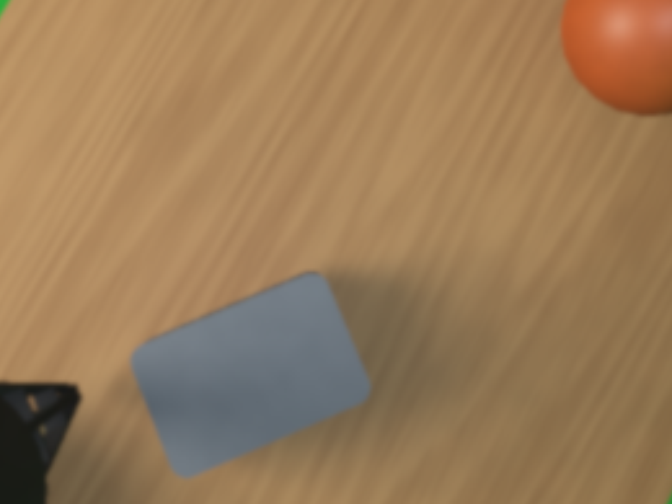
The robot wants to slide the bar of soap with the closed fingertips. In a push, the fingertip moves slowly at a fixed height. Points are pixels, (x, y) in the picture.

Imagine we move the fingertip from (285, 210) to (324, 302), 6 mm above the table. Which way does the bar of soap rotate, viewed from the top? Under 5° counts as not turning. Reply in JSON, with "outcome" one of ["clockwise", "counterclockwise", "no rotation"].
{"outcome": "clockwise"}
